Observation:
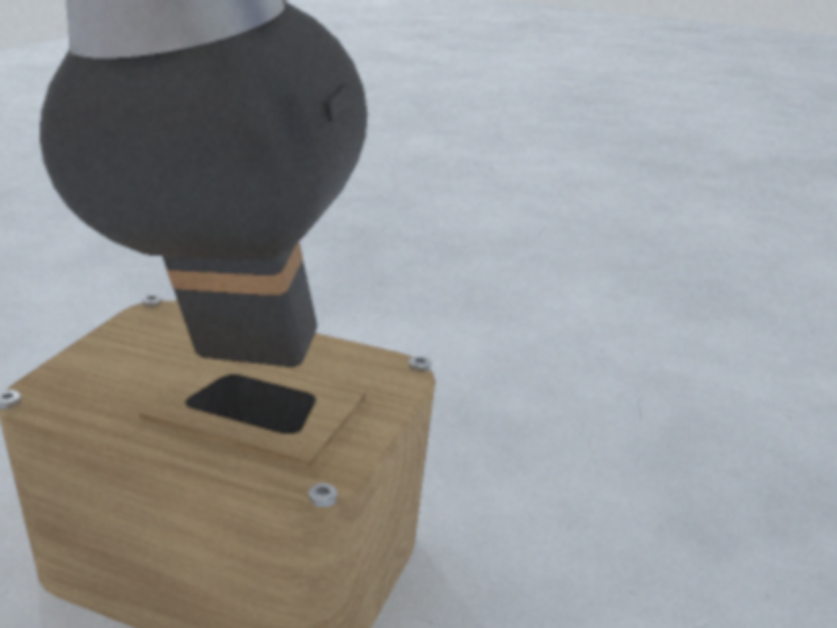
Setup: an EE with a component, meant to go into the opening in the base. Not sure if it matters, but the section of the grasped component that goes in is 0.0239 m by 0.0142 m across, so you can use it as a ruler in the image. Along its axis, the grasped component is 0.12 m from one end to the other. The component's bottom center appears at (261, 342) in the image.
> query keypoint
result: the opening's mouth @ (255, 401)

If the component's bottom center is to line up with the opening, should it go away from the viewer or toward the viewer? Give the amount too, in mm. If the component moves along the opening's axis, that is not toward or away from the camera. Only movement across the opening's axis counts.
2 mm away
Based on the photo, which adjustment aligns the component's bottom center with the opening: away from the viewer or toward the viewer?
Away
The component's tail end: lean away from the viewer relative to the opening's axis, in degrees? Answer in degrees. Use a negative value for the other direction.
-5
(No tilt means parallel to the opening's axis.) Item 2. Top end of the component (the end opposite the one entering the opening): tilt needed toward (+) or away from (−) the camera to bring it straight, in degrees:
-5°
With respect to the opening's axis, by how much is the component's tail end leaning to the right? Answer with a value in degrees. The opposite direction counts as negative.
-13
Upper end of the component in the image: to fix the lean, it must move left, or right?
right
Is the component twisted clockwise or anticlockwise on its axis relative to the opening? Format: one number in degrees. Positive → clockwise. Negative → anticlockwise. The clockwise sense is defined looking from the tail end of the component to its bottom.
0
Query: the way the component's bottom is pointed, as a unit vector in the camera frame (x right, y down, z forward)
[0.20, 0.72, 0.66]
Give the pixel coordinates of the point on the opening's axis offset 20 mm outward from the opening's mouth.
(253, 312)
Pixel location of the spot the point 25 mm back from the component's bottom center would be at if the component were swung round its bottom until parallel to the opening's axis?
(259, 215)
